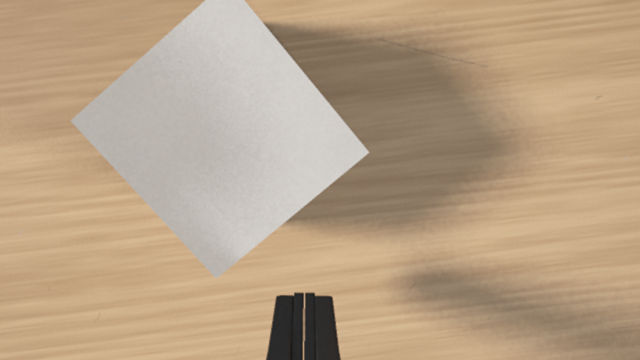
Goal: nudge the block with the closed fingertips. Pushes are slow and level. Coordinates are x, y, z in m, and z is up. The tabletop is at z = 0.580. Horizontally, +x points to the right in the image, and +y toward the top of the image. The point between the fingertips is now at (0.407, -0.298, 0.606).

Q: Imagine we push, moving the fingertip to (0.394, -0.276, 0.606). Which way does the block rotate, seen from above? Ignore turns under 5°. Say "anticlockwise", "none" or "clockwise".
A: clockwise

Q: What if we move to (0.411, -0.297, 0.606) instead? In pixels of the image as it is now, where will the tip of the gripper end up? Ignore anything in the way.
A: (325, 308)

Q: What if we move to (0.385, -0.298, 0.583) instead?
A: (215, 273)

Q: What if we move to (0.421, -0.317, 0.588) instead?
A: (362, 356)

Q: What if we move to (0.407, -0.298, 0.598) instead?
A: (304, 296)

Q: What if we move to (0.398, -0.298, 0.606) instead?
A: (259, 312)
